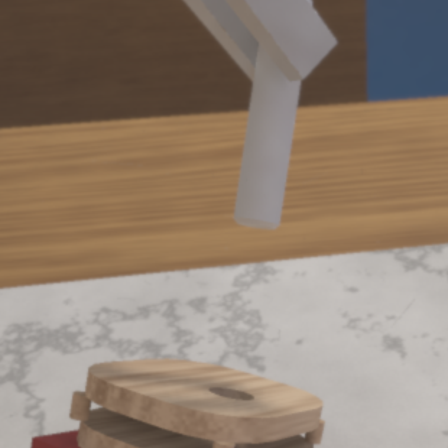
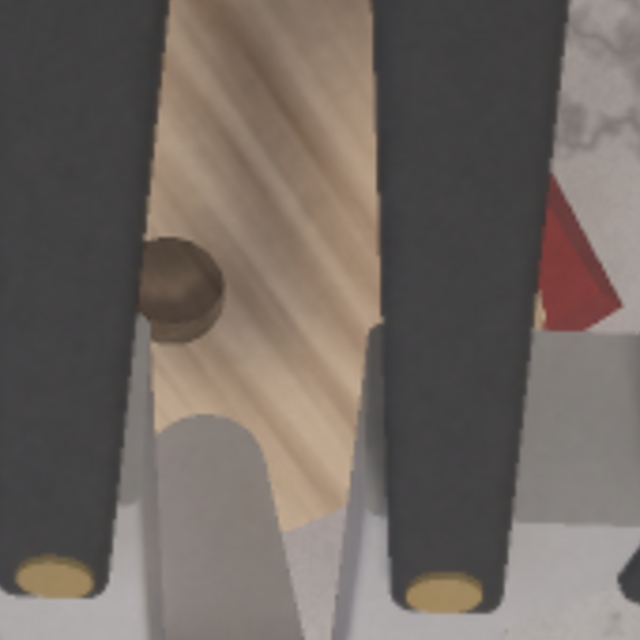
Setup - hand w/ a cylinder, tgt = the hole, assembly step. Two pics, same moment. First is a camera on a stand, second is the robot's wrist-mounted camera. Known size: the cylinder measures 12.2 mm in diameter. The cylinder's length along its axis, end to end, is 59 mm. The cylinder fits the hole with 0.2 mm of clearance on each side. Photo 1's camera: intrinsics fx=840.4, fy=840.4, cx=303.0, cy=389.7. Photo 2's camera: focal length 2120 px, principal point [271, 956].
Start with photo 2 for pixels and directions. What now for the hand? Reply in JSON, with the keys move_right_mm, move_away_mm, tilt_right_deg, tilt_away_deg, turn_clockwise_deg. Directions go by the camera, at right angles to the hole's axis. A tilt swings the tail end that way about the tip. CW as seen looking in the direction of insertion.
{"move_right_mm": -5.2, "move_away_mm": 0.4, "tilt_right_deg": -6, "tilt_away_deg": 1, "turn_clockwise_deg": 0}
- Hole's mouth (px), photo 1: [231, 393]
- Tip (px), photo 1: [255, 226]
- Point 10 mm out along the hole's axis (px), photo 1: [238, 357]
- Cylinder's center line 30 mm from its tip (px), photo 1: [272, 110]
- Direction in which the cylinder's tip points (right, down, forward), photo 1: [-0.15, 0.98, 0.09]
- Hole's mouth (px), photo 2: [170, 291]
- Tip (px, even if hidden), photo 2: [202, 468]
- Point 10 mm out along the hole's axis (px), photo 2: [166, 326]
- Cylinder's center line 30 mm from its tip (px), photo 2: [228, 624]
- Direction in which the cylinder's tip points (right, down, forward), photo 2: [-0.10, -0.62, 0.78]
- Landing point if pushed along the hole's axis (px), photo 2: [216, 293]
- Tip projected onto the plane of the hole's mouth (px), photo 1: [224, 388]
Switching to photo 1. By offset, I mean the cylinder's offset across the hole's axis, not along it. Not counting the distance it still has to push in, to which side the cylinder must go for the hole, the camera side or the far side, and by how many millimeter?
To the camera side, 4.7 mm.
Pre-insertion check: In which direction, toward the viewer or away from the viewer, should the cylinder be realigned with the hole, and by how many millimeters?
Toward the viewer, 4.7 mm
